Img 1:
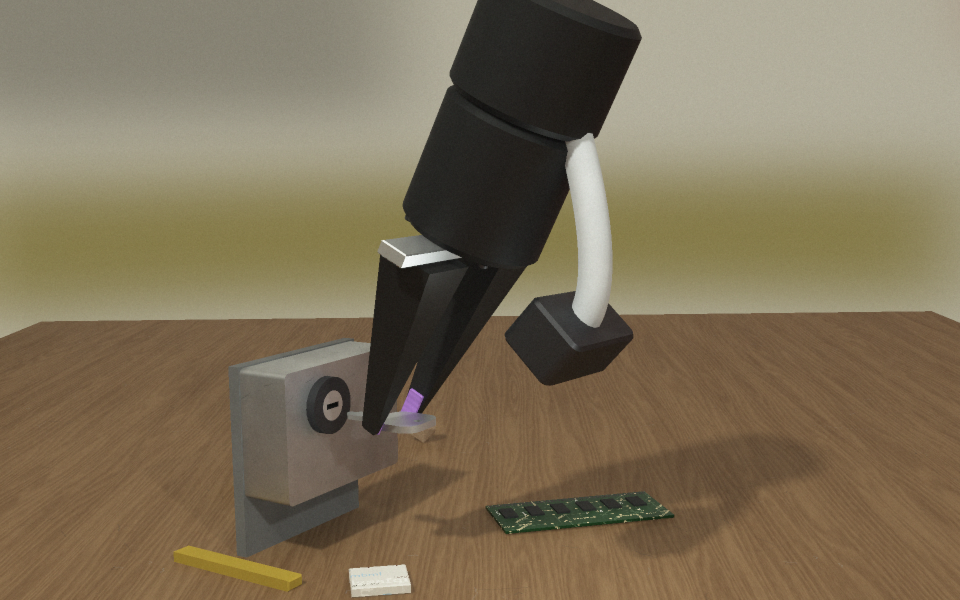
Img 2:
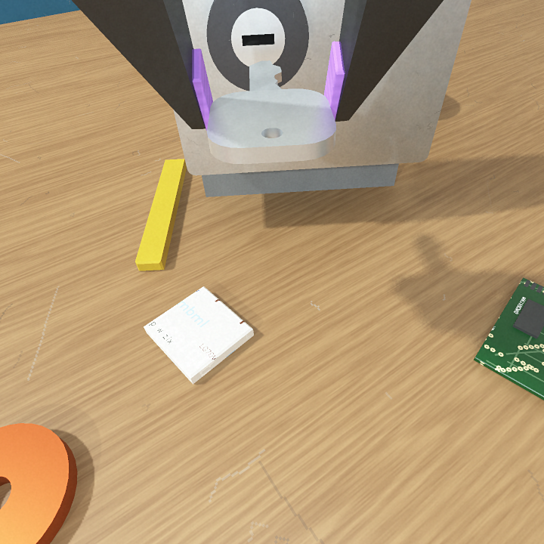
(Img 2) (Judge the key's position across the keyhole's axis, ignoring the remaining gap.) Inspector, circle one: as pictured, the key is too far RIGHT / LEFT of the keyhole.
Right

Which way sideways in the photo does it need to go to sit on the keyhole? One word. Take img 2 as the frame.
left

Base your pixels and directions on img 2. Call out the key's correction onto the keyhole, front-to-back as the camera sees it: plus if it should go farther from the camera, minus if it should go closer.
-3.6 mm
